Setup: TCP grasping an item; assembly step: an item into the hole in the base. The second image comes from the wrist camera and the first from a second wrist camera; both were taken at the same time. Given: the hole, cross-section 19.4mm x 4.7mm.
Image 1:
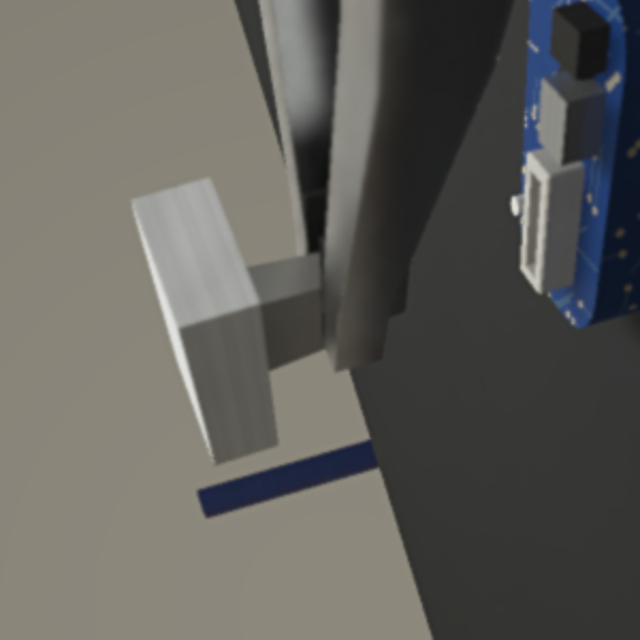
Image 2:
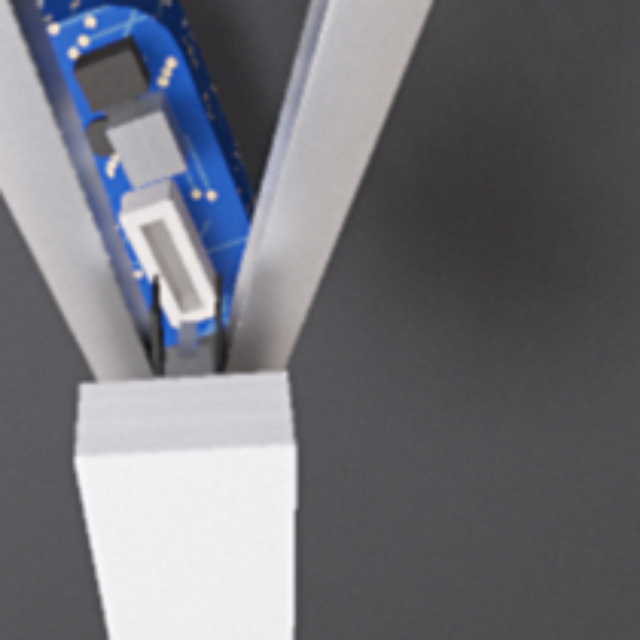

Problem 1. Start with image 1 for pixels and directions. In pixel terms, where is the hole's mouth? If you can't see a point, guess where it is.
[532, 226]
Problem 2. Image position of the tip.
[405, 276]
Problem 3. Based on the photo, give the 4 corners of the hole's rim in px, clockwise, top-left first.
[530, 169], [541, 183], [535, 279], [525, 265]
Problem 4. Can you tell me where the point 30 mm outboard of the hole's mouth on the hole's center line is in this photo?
[378, 269]
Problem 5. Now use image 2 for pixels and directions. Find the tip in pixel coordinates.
[190, 363]
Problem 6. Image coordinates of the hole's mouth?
[172, 268]
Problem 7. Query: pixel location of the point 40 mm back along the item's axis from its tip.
[195, 557]
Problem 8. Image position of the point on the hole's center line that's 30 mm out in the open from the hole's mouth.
[166, 385]
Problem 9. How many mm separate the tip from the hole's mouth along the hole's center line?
26.0 mm
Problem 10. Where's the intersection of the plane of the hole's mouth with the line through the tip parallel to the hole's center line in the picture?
[193, 263]
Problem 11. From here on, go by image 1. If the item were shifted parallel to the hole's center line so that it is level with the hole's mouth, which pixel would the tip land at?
[540, 239]
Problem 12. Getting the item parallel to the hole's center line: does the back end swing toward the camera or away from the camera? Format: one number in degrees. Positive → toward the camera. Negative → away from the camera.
-2
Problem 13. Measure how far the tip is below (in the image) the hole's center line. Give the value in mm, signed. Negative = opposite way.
2.5
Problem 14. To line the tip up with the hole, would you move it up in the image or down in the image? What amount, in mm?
Up, 2.5 mm
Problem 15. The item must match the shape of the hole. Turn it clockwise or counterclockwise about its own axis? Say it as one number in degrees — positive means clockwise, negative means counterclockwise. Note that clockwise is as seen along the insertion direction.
-18
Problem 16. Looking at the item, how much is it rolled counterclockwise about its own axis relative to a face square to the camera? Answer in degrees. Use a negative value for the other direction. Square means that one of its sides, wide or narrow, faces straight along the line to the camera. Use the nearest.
36
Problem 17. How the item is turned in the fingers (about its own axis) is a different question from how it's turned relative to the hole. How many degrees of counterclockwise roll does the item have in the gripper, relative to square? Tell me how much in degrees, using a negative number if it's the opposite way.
1
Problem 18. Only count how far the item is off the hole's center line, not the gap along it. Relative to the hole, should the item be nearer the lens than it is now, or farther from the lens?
Farther
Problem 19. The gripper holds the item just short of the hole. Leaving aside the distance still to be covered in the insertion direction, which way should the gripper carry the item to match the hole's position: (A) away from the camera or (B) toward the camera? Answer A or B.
A
